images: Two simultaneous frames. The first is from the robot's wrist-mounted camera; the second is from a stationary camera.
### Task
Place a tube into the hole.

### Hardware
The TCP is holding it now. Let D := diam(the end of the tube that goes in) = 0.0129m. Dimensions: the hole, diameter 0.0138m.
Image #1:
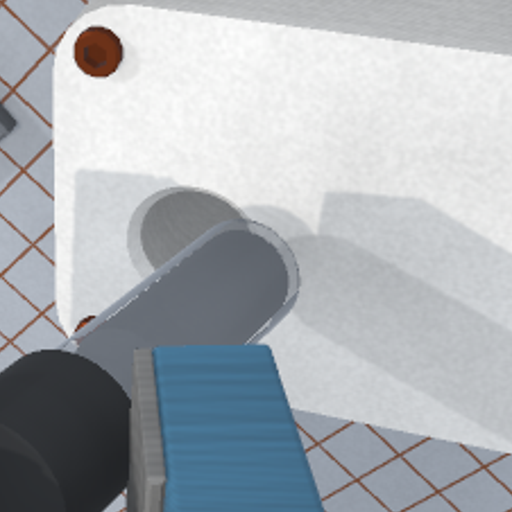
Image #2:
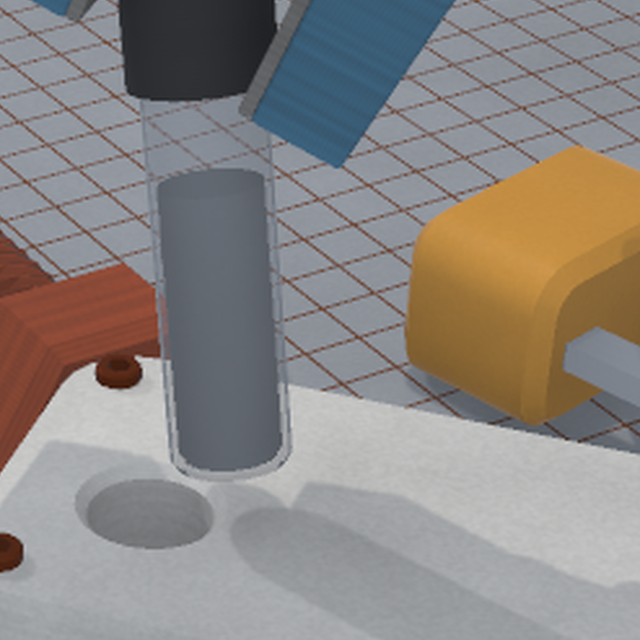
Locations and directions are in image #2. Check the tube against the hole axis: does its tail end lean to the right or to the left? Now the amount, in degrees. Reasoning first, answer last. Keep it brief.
Leading end at (231, 461)
30 mm back along its center line: (210, 188)
If it were straight, that would be at (246, 212)
The difference has a component of 37.0 px to the left
At about 9.95 px/mm, that's 37.0 / 9.95 = 3.7 mm
Its tail end leans asin(3.7 / 30) = 7° that way, so its leading end points to the right
=> 7° left
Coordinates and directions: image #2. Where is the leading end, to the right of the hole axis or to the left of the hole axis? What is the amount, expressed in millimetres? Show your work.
Leading end at (231, 461), hole at (150, 504)
Gap along the axis ≈ 6.1 mm
Pushed straight in, it lands at (228, 508)
Its miss has a component of 77.9 px to the right
Scale that way ≈ 9.33 px/mm
Offset = 77.9 / 9.33 = 8.3 mm
=> 8.3 mm right
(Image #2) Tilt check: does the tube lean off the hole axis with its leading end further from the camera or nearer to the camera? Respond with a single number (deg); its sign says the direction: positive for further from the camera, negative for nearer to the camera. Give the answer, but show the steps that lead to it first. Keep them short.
If it were straight, the tube would be seen about 56° from end-on
It's seen about 69° from end-on
Its tail end leans 69 - 56 = 13° further from the camera, so its leading end points nearer to the camera
=> -13
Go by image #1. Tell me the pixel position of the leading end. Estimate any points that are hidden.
(248, 271)
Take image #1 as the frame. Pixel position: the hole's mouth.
(193, 248)
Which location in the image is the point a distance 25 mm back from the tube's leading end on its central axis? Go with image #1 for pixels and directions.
(147, 358)
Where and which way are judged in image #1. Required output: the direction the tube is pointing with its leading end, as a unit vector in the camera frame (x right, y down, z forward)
[0.51, -0.48, 0.71]
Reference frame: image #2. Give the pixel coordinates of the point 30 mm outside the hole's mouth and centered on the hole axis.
(160, 262)
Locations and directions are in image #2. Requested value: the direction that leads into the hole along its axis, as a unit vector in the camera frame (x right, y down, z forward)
[0.03, 0.80, 0.59]
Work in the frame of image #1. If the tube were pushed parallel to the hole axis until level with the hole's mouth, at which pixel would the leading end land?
(261, 243)
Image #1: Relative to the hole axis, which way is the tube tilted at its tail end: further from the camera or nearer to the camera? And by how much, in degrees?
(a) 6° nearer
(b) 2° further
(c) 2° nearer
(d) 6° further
a
